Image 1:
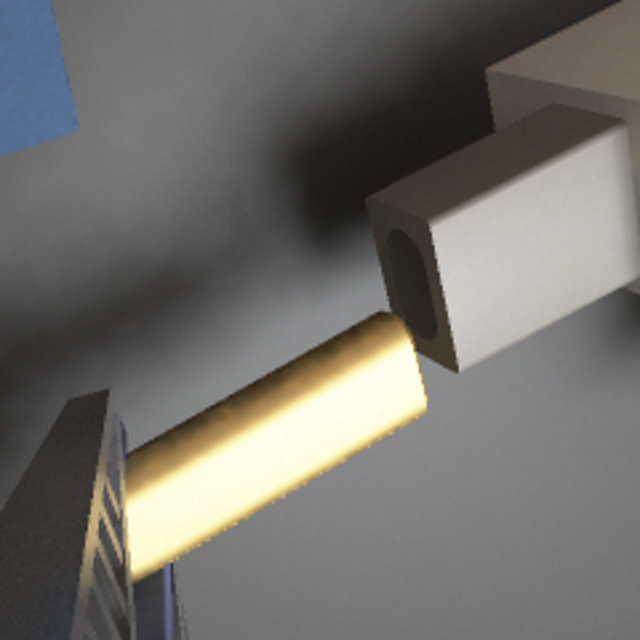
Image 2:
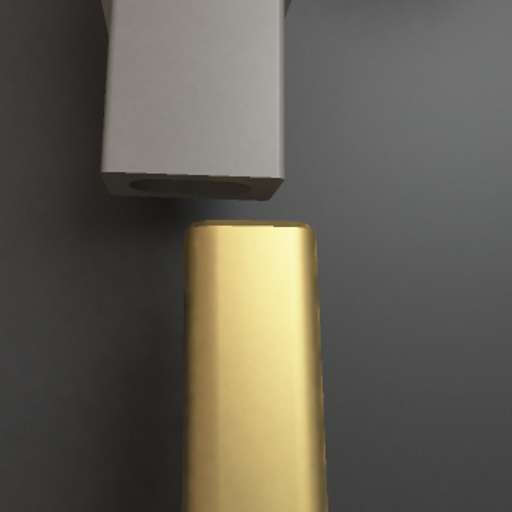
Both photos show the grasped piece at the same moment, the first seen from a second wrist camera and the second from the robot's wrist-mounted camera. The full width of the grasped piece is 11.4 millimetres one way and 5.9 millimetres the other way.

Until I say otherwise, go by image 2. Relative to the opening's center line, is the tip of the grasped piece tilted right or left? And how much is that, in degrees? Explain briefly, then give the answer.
Tip at (249, 225)
20 mm back along its center line: (253, 471)
If it were straight, that would be at (247, 469)
The difference has a component of 6.0 px right
At about 12.6 px/mm, that's 6.0 / 12.6 = 0.5 mm
Its back end leans asin(0.5 / 20) = 1° that way, so its tip points left
=> Left, 1°
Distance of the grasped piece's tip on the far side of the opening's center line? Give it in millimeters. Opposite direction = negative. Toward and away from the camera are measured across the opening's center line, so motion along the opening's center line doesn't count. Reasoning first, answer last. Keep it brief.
Image 2: tip at (249, 225), opening at (190, 187)
Image 1: tip at (406, 360), opening at (412, 285)
Let g be the gap along the axis, d the offset away from image 2's camera, and s the offset to the right in image 2
s ≈ 5.4 mm
In image 2 it looks 3.2 mm out along the axis: 0.98 g + 0.21 d - 0.01 s = 3.2
In image 1 it looks 6.0 mm across the axis (down is positive): -0.44 d + 0.9 s = 6.0
Solving: g = 3.9 mm, d = -2.6 mm
=> -2.6
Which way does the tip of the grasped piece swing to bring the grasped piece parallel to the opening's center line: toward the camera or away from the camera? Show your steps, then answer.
Tip at (249, 225)
20 mm back along its center line: (253, 471)
If it were straight, that would be at (247, 469)
The difference has a component of 1.4 px toward the camera
At about 2.55 px/mm, that's 1.4 / 2.55 = 0.5 mm
Its back end leans asin(0.5 / 20) = 1° that way, so its tip points away from the camera
=> Toward
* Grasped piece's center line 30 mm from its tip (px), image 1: (131, 518)
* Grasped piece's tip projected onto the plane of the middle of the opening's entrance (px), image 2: (249, 182)
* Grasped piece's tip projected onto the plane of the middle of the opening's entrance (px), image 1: (440, 342)
